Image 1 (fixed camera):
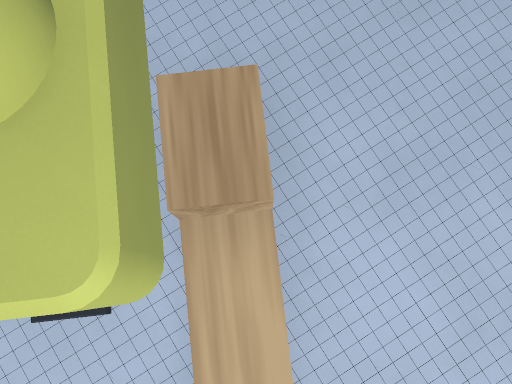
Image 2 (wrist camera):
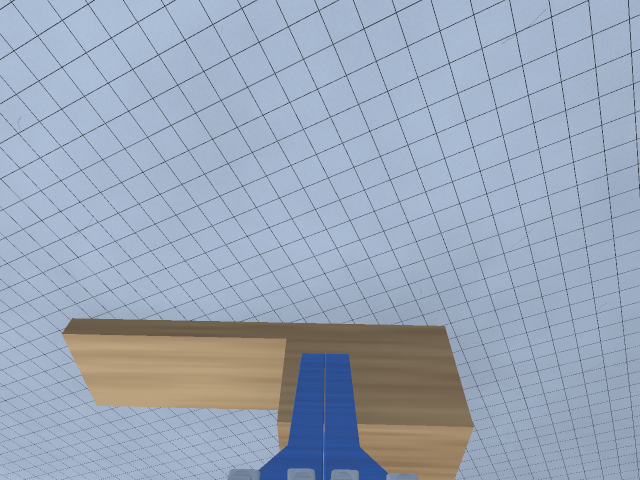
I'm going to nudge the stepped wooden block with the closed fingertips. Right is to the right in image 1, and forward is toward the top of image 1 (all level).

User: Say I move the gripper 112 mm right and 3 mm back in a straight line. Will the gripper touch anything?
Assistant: Yes.
